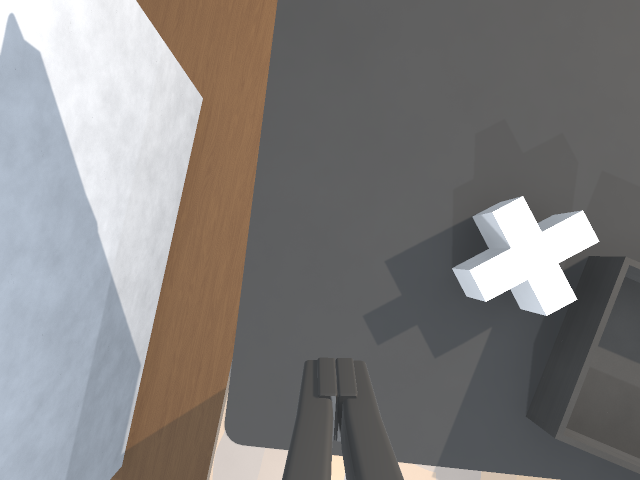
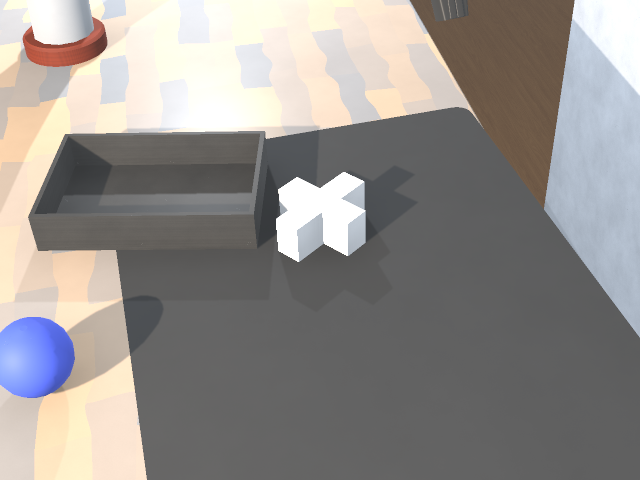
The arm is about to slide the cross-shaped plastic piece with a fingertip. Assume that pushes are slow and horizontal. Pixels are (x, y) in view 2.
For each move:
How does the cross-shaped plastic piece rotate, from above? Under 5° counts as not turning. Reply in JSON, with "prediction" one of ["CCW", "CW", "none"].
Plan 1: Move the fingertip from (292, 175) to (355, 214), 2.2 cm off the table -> {"prediction": "CW"}
